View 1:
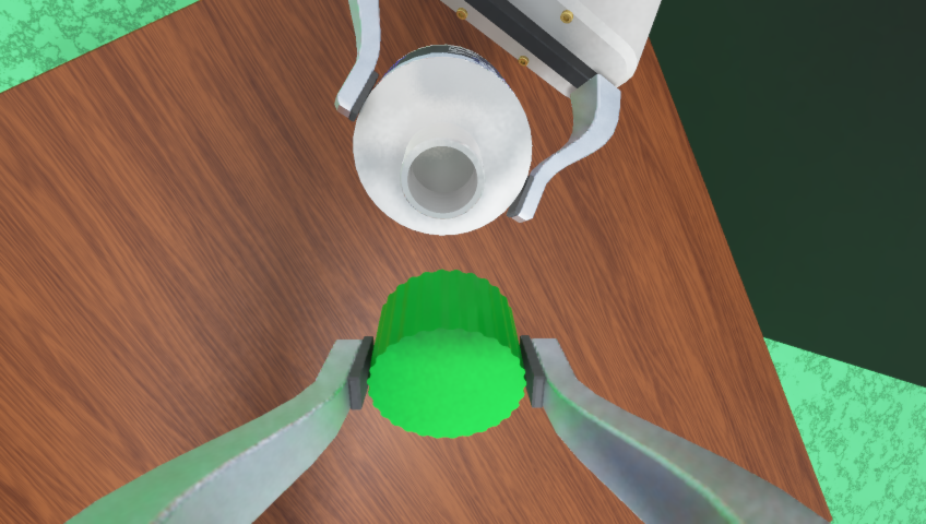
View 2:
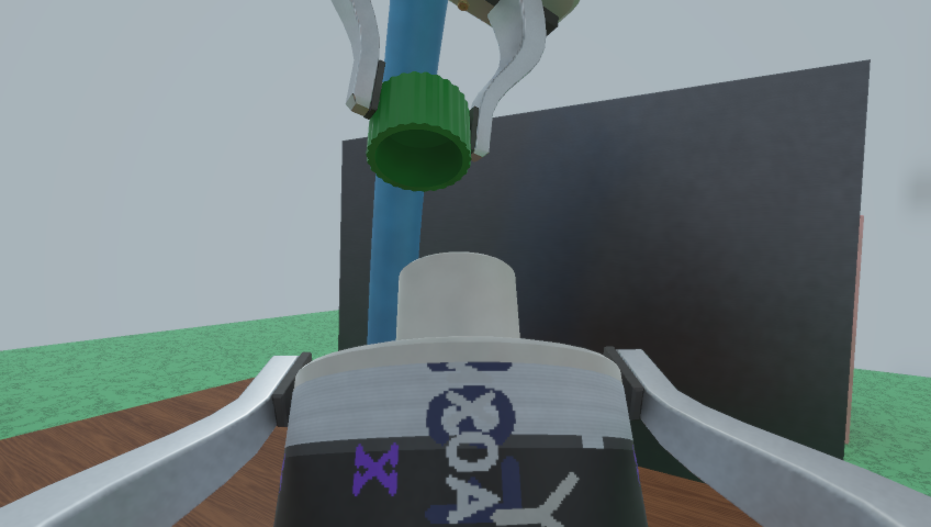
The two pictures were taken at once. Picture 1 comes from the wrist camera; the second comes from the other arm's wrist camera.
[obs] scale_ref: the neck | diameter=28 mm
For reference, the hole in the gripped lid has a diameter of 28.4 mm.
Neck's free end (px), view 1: [442, 181]
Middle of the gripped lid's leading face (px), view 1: [446, 325]
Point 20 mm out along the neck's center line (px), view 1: [442, 206]
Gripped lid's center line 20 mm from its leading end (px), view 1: [447, 385]
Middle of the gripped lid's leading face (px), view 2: [419, 161]
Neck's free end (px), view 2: [457, 277]
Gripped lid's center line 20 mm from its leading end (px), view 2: [420, 114]
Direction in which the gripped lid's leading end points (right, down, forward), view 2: [0.02, 0.91, -0.42]
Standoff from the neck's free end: 4.90 cm
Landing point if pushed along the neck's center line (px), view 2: [415, 301]
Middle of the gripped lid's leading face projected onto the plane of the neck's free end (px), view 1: [446, 234]
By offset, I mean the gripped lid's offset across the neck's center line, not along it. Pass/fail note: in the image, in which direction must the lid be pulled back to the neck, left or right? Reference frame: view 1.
Left
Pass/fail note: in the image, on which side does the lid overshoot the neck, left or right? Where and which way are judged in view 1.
Right
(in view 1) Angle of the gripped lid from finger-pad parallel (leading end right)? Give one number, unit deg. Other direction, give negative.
0
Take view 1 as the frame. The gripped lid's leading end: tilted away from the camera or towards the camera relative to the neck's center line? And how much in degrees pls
0°
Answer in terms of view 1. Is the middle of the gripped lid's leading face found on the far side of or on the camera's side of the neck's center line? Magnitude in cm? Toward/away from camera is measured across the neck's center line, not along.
Far side, 1.97 cm
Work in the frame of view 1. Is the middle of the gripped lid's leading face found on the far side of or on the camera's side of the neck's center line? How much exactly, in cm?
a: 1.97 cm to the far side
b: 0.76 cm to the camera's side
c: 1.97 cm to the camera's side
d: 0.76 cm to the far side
a
